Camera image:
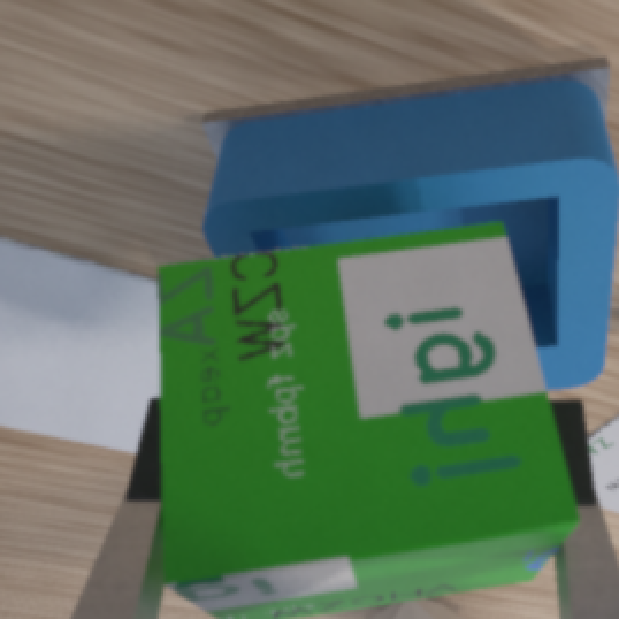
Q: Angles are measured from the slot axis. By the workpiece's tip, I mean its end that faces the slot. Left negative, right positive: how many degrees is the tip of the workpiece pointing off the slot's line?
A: -9.5°

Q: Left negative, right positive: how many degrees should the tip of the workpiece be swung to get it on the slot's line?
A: 9.5°

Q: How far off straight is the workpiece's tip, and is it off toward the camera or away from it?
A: 11.0°, toward the camera

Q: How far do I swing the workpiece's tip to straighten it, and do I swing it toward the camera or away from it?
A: 11.0°, away from the camera

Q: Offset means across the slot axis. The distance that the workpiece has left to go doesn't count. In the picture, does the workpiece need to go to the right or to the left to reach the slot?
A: It needs to go to the right.

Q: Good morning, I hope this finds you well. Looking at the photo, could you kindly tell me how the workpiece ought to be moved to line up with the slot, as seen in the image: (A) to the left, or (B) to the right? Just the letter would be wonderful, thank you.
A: B

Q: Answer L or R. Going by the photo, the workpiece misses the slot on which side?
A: L

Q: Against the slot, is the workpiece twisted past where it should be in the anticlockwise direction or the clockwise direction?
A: clockwise

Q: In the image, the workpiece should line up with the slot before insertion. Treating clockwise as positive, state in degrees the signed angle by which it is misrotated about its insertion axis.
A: +7.8°

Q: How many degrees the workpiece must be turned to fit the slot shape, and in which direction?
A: 7.8° counterclockwise

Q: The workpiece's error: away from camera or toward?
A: Toward the camera.

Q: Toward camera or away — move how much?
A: 11.1 mm away from the camera.
